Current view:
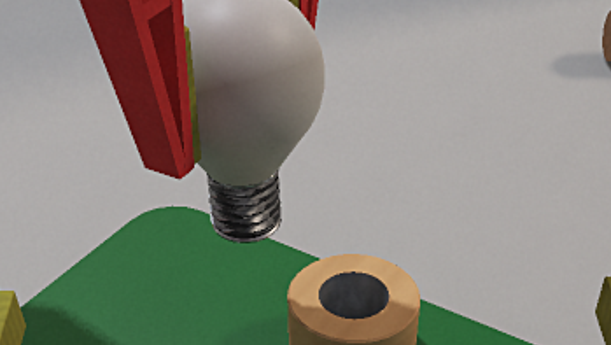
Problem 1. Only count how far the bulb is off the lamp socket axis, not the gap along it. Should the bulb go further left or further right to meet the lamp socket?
right

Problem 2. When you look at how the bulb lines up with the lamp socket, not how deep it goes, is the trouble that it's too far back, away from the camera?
Yes
